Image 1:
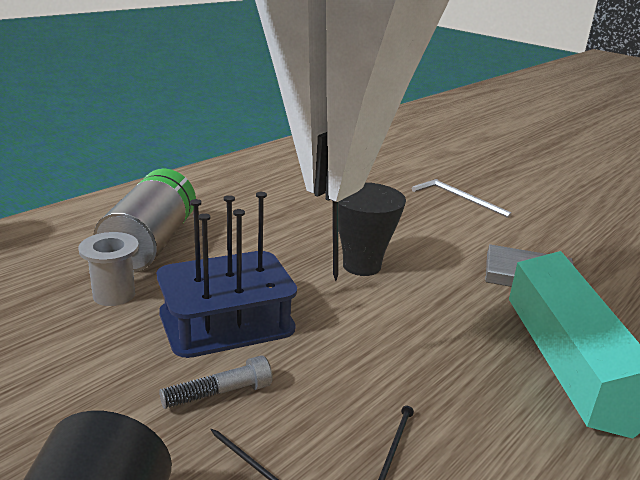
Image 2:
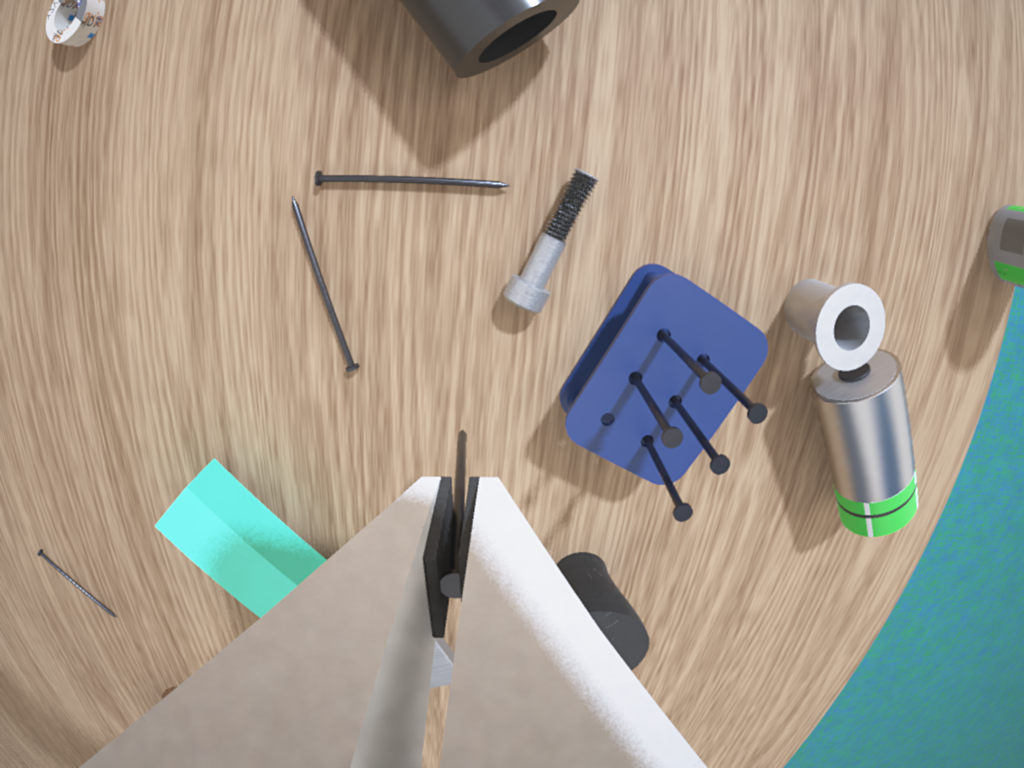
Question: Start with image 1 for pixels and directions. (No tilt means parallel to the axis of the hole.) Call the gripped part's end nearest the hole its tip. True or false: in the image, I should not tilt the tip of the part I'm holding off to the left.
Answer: False

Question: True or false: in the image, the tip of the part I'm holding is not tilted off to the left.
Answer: True

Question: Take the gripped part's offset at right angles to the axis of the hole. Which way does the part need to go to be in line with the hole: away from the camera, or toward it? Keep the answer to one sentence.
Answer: It needs to go away from the camera.

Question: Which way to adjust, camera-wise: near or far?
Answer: Far.

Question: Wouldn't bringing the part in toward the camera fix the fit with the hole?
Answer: No

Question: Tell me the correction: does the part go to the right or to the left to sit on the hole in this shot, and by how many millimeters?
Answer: To the left, 26.7 millimeters

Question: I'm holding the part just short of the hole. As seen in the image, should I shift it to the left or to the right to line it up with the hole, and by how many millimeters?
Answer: To the left, 26.7 mm
